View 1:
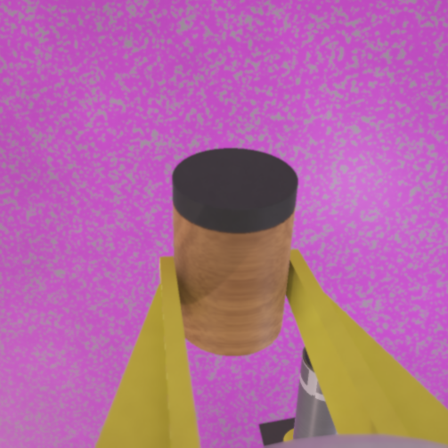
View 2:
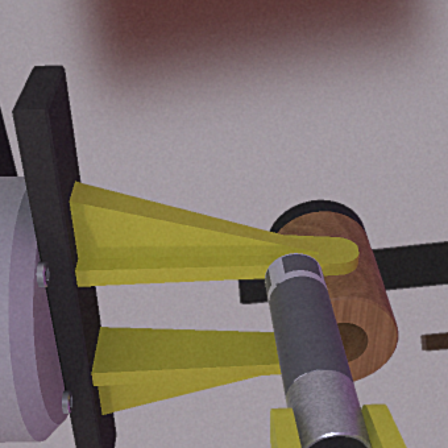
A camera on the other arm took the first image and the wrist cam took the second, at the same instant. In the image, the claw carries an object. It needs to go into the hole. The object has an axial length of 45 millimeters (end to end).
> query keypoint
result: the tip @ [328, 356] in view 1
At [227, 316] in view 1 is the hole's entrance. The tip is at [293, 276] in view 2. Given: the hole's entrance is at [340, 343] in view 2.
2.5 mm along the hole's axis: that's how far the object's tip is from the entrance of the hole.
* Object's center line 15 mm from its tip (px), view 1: [321, 403]
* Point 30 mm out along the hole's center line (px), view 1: [223, 406]
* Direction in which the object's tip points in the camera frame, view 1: [-0.07, -0.86, -0.51]
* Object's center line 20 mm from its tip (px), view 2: [309, 347]
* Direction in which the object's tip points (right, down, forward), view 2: [-0.06, -0.59, 0.81]
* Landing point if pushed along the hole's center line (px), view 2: [291, 268]
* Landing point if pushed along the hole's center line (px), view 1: [330, 347]

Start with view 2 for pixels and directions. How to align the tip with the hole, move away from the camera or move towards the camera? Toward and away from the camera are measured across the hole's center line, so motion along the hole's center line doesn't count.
Away

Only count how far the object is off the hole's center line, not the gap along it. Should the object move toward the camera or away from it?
away

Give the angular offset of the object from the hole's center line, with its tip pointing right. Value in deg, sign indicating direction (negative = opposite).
-1

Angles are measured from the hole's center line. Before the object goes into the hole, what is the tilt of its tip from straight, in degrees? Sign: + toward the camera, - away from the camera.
-2°

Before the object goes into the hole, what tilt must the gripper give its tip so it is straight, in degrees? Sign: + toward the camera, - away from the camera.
+2°

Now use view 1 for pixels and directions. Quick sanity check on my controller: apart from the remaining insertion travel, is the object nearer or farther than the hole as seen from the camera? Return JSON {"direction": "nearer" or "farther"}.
{"direction": "nearer"}

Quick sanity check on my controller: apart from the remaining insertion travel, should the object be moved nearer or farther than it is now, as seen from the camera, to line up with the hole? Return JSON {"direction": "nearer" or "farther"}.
{"direction": "farther"}
